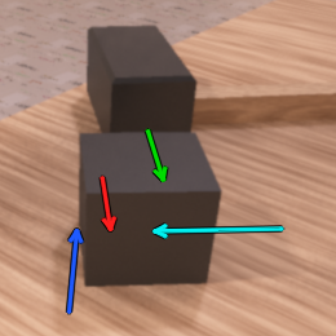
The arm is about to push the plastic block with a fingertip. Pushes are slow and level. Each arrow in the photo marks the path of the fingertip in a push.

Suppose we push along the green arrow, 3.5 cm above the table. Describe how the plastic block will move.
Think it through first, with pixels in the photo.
The push goes from (147, 130) to (163, 179).
In the photo, it goes mostly down.
The center of mass is at (141, 206). Projected to the push's height, it's at (142, 195).
The push's line passes right of the center of mass.
Pushing down, right of the center of mass, turns it clockwise.
Answer: It slides, and turns clockwise by about 20° (seen from above).
